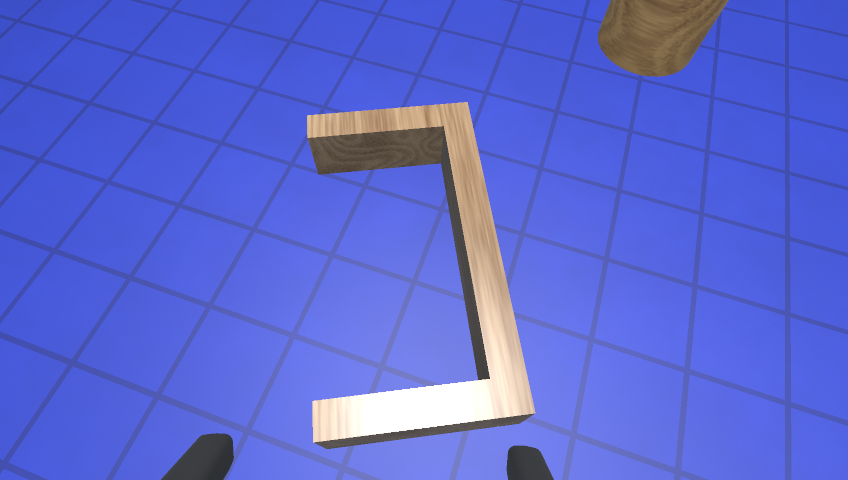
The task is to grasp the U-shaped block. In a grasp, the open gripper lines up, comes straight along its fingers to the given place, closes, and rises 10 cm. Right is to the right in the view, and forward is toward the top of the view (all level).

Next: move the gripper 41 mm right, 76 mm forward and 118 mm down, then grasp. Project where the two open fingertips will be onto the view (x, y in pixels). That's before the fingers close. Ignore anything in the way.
[420, 303] and [537, 308]

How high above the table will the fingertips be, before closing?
7 mm

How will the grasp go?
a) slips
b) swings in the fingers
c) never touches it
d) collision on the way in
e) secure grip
e

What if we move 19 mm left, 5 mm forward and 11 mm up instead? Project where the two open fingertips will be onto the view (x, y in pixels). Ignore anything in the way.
[122, 418] and [418, 430]

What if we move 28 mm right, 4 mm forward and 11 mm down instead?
[369, 436] and [615, 446]

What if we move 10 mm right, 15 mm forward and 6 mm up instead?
[281, 373] and [551, 383]

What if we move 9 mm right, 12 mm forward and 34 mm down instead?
[312, 413] and [516, 421]
